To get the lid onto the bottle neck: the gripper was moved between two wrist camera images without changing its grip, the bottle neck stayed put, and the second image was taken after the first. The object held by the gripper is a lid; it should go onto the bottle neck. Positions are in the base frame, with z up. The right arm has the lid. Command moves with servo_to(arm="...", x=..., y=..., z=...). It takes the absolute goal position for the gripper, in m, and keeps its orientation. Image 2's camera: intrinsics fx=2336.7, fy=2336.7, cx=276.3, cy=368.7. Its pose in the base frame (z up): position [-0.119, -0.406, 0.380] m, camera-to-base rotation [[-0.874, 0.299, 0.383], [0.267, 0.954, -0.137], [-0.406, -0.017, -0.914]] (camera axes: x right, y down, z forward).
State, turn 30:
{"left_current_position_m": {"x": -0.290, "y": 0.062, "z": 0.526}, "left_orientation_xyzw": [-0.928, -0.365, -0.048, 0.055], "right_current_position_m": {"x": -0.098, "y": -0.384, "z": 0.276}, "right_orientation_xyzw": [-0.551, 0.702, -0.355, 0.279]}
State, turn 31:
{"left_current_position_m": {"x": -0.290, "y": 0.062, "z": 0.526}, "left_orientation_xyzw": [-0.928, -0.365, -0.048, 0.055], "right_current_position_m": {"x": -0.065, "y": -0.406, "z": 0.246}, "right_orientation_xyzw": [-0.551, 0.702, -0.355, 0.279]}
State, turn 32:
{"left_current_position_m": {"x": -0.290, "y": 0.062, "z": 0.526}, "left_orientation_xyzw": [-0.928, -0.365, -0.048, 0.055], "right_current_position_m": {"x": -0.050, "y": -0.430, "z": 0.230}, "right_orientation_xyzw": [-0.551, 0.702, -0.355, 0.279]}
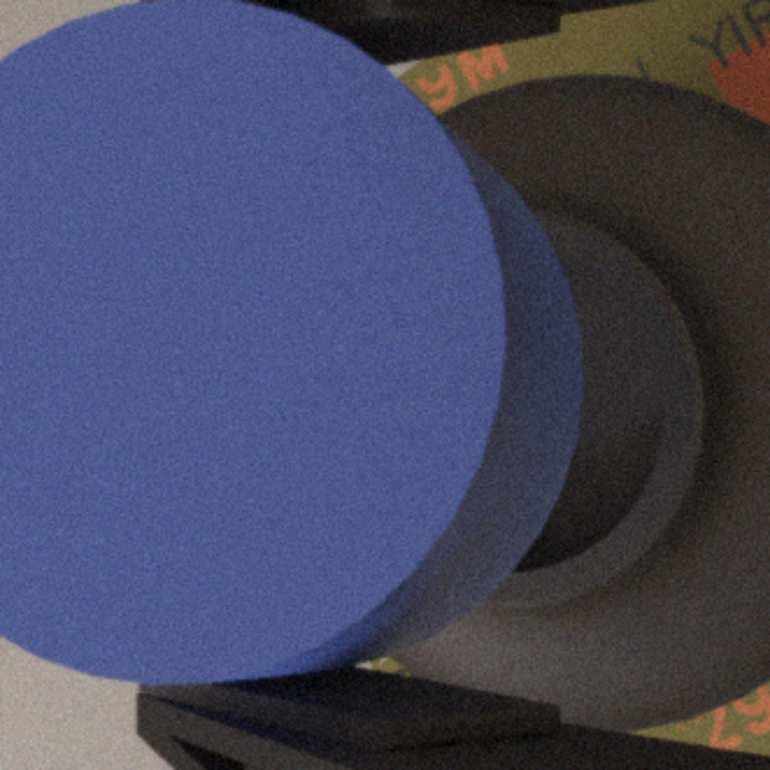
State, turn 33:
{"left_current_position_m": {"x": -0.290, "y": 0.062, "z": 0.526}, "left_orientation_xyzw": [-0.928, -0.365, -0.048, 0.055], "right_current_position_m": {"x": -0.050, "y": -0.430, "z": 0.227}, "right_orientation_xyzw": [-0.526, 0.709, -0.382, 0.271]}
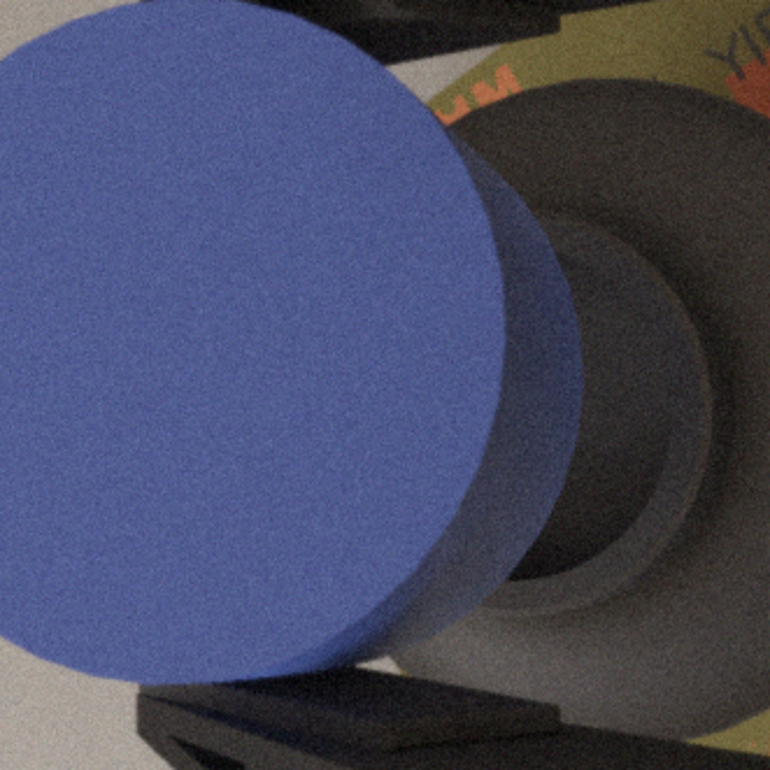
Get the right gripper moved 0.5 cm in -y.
servo_to(arm="right", x=-0.050, y=-0.435, z=0.227)

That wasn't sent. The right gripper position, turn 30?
{"x": -0.098, "y": -0.384, "z": 0.276}

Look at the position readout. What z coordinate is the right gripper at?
0.227
